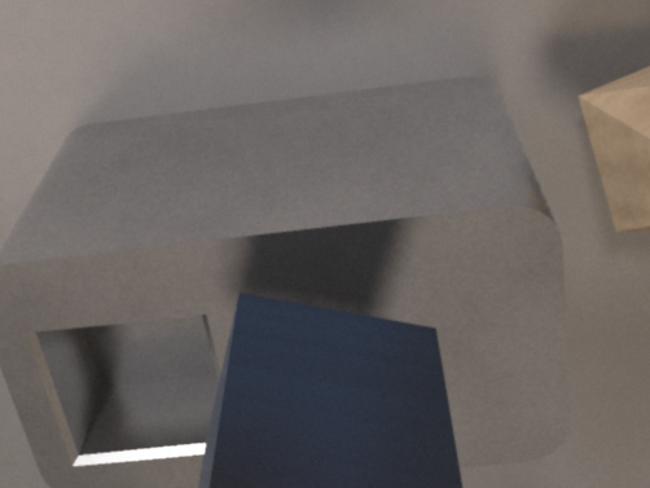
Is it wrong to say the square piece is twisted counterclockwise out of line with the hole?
Yes

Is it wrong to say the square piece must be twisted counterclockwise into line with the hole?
No

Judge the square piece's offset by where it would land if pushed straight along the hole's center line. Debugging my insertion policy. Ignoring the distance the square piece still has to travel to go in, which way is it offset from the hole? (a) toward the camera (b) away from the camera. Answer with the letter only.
a

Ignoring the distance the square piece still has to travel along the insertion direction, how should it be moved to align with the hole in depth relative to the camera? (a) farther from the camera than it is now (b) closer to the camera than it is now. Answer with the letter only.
a

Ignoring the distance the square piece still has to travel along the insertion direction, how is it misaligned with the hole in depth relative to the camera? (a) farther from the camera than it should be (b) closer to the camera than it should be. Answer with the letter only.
b

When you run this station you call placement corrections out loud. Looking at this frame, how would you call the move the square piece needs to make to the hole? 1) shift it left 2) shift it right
1

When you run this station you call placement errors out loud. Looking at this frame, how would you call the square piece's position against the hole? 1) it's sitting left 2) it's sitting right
2
